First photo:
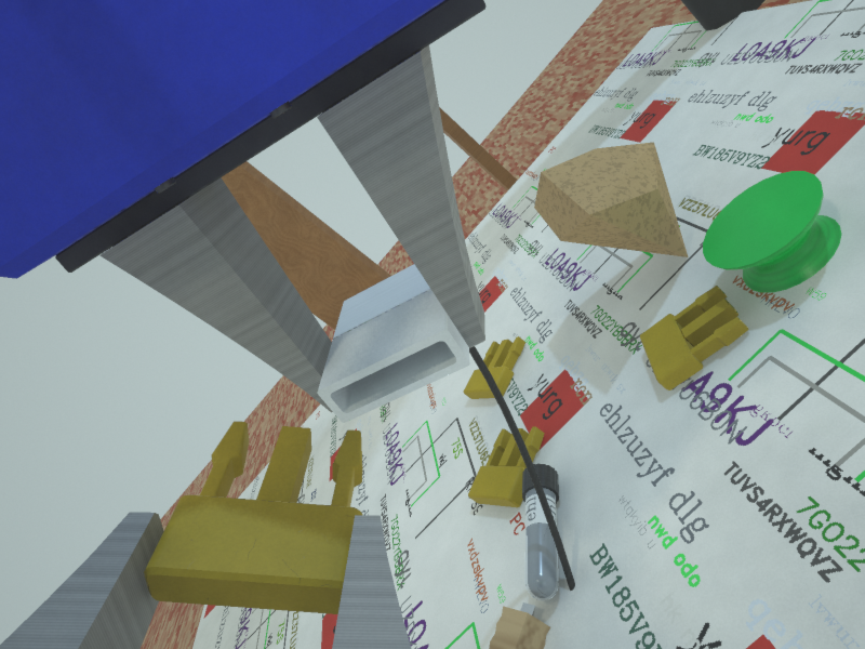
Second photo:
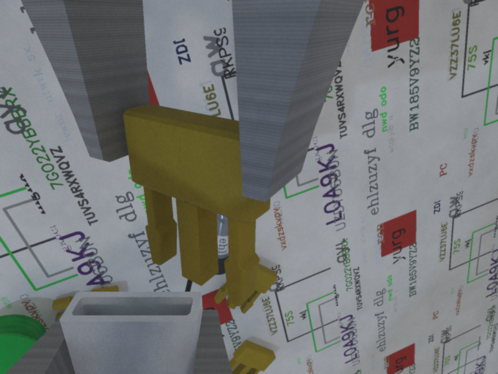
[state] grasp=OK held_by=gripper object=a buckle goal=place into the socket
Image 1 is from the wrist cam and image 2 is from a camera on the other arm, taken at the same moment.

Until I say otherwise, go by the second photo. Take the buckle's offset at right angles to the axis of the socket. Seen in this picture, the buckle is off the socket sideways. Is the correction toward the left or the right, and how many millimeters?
Toward the left, 20.4 mm
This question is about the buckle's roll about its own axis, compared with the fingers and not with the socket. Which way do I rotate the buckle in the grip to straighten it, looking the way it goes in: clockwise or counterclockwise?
counterclockwise
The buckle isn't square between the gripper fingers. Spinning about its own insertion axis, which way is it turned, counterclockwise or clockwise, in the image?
clockwise
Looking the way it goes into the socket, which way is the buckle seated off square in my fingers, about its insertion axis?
Clockwise
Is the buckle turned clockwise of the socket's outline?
Yes.
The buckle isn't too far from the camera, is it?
No, it isn't.
